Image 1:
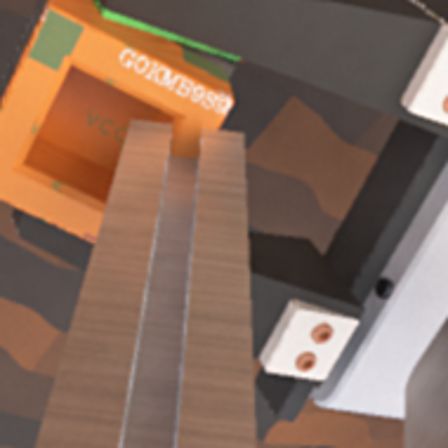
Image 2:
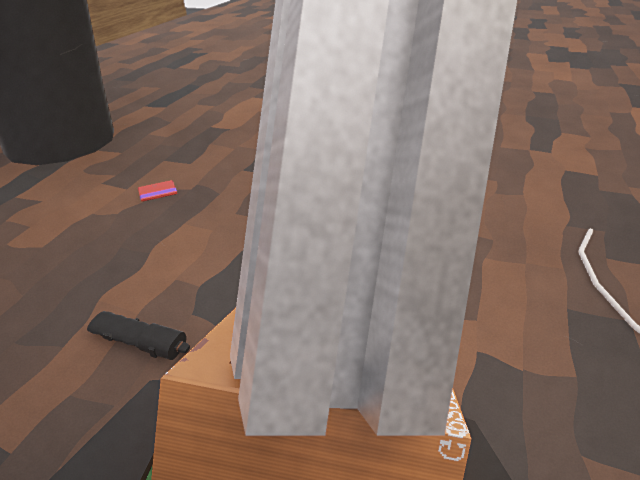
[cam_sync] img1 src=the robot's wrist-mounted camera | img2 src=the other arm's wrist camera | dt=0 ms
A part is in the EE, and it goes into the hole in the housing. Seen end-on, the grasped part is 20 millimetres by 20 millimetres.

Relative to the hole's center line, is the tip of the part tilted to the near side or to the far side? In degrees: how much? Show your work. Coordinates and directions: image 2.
If it were straight, the part would be seen about 63° from end-on
It's seen about 68° from end-on
Its tail end leans 68 - 63 = 5° to the far side, so its tip points to the near side
Answer: 5° to the near side
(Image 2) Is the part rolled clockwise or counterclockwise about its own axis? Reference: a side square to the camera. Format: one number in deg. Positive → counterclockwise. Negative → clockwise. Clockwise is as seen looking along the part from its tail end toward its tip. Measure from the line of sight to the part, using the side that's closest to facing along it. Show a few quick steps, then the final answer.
Across its tip, its midline runs from [236, 388] to [401, 392]
Square to the camera, that would run from [238, 376] to [409, 404]
So it's rolled about 19° counterclockwise
Answer: 19
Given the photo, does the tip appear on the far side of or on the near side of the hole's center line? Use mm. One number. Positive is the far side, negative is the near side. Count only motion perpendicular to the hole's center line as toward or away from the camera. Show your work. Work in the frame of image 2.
Image 2: tip at [323, 390], hole at [327, 346]
Image 1: tip at [181, 180], hole at [97, 143]
Let g be the gap along the axis, d the offset away from image 2's camera, and s the offset to the right in image 2
s ≈ 0.3 mm
In image 2 it looks -5.0 mm out along the axis: 0.93 g + 0.37 d = -5.0
In image 1 it looks 15.6 mm across the axis (right is positive): -0.95 d + 0.31 s = 15.6
Solving: g = 1.1 mm, d = -16.3 mm
Answer: -16.3
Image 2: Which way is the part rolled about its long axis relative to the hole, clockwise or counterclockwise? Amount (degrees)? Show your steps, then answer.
Across its tip, its midline runs from [236, 388] to [401, 392]
Matched to the hole, that would run from [239, 375] to [410, 406]
So it's rolled about 21° counterclockwise
Answer: 21° counterclockwise
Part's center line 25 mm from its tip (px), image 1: [174, 231]
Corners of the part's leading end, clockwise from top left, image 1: [131, 119], [244, 133], [228, 238], [120, 224]
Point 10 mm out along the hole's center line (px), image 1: [95, 162]
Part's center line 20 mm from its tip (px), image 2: [348, 218]
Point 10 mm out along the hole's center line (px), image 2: [337, 282]
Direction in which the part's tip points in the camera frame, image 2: [-0.14, 0.99, 0.07]
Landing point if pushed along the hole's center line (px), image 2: [321, 399]
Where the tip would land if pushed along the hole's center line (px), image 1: [180, 178]
